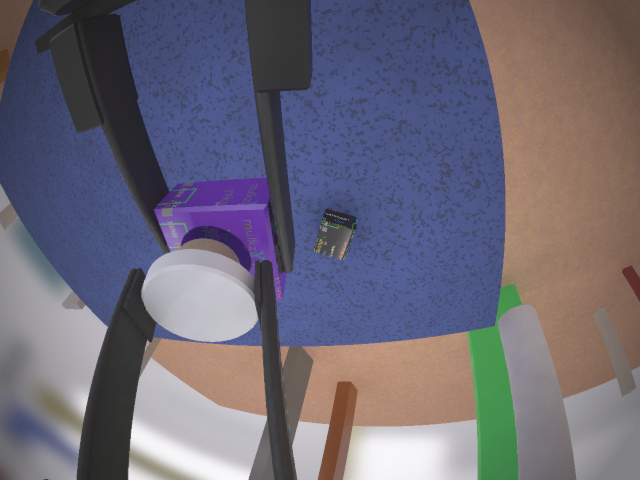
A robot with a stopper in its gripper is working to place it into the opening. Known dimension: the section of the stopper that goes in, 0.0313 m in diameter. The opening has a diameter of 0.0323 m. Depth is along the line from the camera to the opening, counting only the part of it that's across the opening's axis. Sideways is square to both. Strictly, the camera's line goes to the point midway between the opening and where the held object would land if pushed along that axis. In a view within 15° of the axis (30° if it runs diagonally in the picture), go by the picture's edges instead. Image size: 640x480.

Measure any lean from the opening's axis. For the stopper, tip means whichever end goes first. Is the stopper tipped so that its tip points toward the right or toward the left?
Its tip points toward the left.
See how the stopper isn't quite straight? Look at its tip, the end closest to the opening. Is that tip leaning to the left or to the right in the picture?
Left
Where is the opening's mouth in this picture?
[215, 257]
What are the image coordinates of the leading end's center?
[207, 265]
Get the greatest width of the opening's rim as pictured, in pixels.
74 px
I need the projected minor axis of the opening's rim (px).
52 px
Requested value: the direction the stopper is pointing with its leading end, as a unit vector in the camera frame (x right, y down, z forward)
[-0.17, -0.62, 0.77]
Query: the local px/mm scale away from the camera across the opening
1.6
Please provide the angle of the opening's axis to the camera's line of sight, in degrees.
46°
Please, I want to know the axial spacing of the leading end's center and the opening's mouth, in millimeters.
5 mm
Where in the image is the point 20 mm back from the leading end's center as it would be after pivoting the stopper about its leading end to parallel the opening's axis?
[191, 302]
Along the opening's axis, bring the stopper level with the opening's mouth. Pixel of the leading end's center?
[211, 257]
